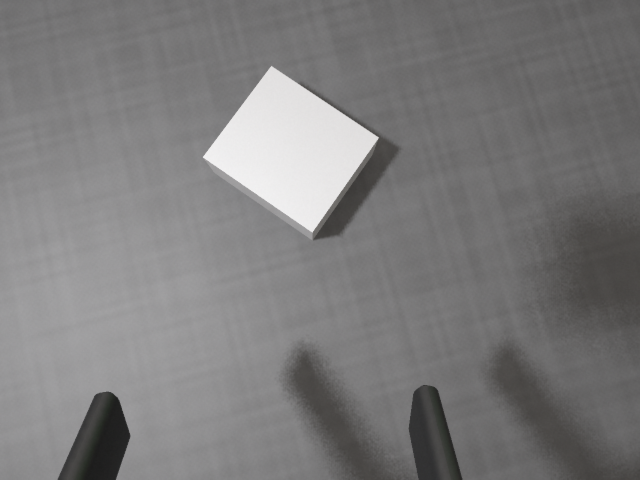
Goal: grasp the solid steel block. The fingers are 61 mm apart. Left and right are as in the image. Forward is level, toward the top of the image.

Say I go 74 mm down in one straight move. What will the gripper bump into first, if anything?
The table
